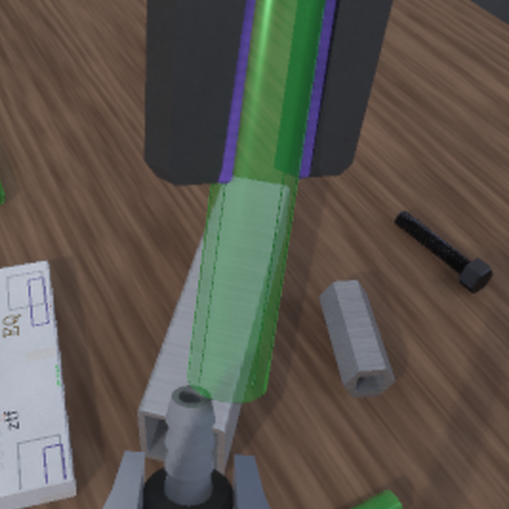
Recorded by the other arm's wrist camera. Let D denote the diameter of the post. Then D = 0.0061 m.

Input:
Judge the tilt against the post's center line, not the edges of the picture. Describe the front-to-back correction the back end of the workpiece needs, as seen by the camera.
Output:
Leaning toward the camera

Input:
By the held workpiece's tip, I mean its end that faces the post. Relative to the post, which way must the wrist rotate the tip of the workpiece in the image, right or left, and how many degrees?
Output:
Right, 5 degrees

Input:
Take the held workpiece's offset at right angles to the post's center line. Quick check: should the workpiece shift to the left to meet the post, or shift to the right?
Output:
It should shift to the left.

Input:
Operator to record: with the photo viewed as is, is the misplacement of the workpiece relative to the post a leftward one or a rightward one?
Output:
Rightward

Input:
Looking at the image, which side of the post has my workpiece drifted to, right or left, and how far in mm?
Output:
Right, 4 mm
